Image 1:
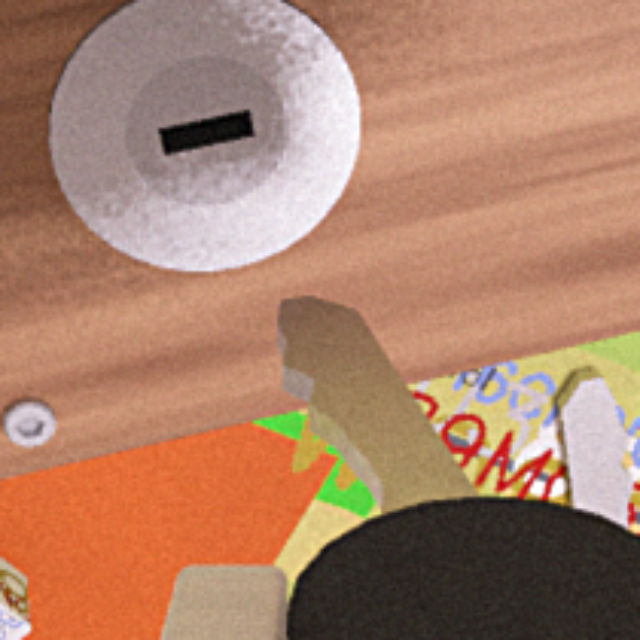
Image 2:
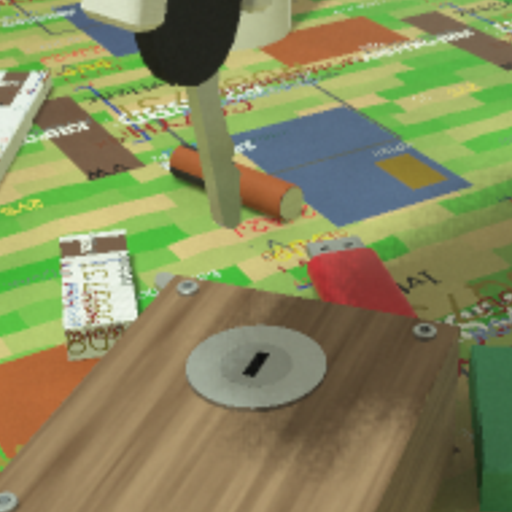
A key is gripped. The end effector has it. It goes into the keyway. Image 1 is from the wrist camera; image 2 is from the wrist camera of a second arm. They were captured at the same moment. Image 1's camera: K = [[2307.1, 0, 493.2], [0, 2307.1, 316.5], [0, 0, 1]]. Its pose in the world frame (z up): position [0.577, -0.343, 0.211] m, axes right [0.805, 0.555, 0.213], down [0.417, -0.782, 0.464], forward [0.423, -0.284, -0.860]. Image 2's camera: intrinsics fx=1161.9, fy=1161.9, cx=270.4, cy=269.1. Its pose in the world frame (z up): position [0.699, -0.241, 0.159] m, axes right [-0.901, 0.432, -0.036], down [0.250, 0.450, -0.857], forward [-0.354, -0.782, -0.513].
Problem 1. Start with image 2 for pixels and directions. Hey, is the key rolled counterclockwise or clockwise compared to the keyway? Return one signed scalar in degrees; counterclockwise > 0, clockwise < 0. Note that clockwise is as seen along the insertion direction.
-9
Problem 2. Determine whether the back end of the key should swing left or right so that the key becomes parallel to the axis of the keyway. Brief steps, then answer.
Leading end at (232, 225)
30 mm back along its center line: (201, 62)
If it were straight, that would be at (221, 51)
The difference has a component of 20.9 px left
At about 6.65 px/mm, that's 20.9 / 6.65 = 3.1 mm
Its back end leans asin(3.1 / 30) = 6° that way, so its leading end points right
Answer: right
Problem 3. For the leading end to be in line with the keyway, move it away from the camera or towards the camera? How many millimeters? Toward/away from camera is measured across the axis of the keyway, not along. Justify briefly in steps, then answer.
Image 2: leading end at (232, 225), keyway at (256, 364)
Image 1: leading end at (295, 310), keyway at (207, 132)
Let g be the gap along the axis, d the offset away from image 2's camera, and s the offset to the right in image 2
s ≈ -2.7 mm
In image 2 it looks 23.0 mm out along the axis: 0.81 g + 0.58 d = 23.0
In image 1 it looks 2.8 mm across the axis (right is positive): -0.93 d - 0.38 s = 2.8
Solving: g = 29.8 mm, d = -1.9 mm
Answer: away, 1.9 mm
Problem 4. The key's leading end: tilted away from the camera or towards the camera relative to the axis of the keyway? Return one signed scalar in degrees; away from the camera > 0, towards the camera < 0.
6
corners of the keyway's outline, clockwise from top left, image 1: (157, 128), (249, 108), (255, 136), (164, 155)
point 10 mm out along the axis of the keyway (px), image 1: (220, 183)
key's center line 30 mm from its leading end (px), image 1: (437, 542)
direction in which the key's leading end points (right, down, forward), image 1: [-0.36, -0.47, 0.81]
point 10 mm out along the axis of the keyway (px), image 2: (253, 317)
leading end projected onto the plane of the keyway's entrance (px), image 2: (241, 371)
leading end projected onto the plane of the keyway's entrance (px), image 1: (245, 143)
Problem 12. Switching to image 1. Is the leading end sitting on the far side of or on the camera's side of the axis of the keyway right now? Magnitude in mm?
far side, 1.9 mm
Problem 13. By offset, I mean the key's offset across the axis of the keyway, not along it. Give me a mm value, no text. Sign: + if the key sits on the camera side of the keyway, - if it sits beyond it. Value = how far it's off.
-1.9
